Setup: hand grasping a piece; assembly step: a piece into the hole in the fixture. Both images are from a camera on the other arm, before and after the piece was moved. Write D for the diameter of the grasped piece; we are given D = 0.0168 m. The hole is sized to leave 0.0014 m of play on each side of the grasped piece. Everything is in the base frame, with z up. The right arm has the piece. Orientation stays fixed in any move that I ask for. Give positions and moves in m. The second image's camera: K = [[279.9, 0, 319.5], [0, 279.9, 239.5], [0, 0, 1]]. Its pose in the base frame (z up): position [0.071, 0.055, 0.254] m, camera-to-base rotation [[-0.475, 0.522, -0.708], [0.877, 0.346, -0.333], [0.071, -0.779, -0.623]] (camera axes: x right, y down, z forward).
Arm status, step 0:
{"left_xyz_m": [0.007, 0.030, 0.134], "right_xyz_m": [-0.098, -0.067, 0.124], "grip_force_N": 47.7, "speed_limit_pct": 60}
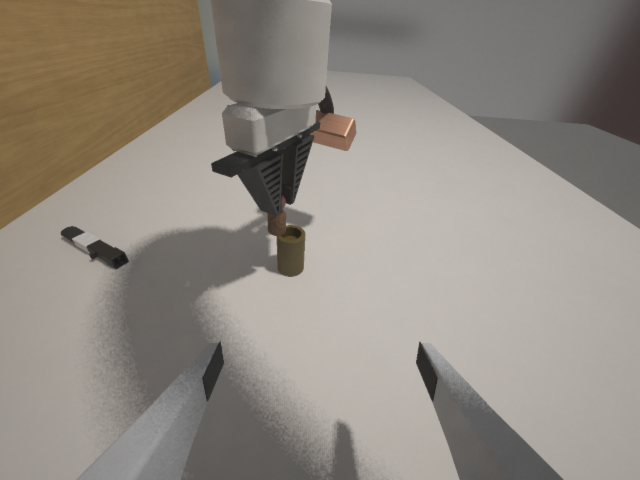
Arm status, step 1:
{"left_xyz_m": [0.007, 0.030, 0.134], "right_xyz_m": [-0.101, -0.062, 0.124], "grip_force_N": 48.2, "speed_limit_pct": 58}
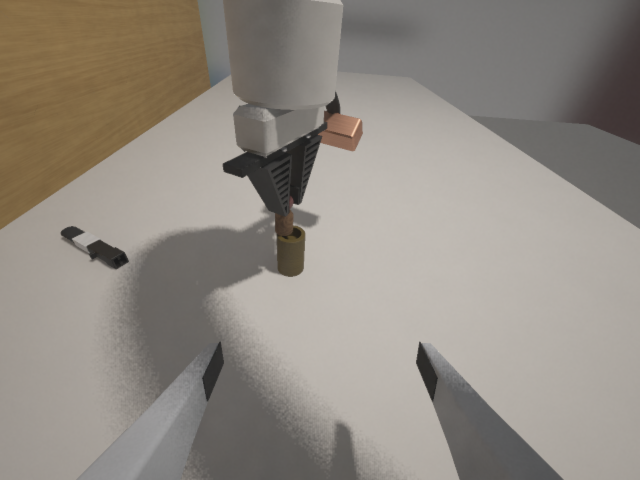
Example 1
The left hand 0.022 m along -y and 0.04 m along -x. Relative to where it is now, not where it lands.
[-0.040, -0.022, 0.000]

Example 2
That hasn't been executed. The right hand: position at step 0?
[-0.098, -0.067, 0.124]
